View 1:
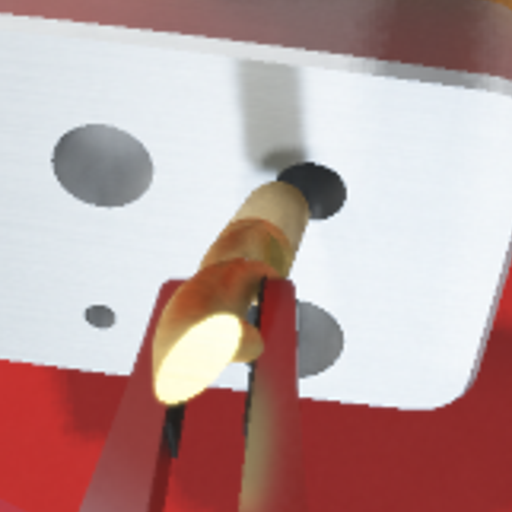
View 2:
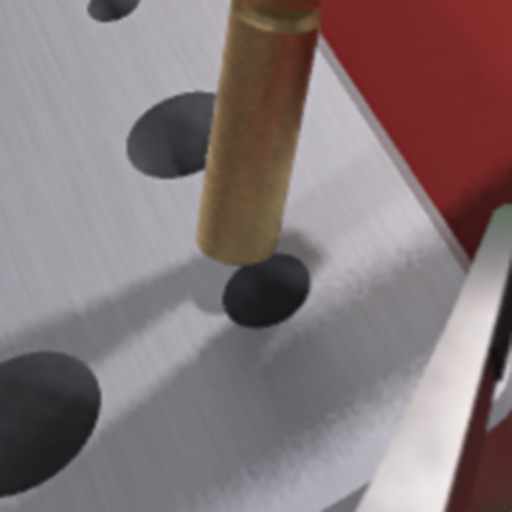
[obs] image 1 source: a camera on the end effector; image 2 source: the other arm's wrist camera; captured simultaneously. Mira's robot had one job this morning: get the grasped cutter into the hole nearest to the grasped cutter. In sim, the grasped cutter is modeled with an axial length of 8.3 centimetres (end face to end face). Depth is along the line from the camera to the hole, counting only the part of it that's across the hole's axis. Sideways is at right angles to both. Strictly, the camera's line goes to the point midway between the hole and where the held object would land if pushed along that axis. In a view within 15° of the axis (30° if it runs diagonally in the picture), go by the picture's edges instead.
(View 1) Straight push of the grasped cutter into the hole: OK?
Not yet. Tilt the grasped cutter's rear end 3° to the right and 30° away from the viewer, pivoting on its leading end. Move the grasped cutter 4.7 mm to the right. Then push it straight in.
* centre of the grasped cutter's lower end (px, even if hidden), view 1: x=276, y=213
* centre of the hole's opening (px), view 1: x=309, y=192
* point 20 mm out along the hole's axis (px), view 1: x=303, y=279
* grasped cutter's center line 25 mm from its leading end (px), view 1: x=261, y=242
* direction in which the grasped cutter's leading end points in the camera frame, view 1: [0.00, -0.17, 0.99]
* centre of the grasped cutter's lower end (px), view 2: x=236, y=245
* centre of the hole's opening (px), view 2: x=267, y=290
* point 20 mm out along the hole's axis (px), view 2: x=208, y=207
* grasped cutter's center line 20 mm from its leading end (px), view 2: x=257, y=122
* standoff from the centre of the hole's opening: 5.5 mm
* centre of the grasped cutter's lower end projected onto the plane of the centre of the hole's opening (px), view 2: x=251, y=266
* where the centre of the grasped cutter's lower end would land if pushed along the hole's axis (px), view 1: x=279, y=190

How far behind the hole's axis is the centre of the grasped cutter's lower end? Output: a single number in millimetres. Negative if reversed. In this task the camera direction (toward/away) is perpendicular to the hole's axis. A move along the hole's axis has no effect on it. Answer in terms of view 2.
4.7

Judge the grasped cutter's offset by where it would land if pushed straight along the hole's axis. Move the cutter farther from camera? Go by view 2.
No
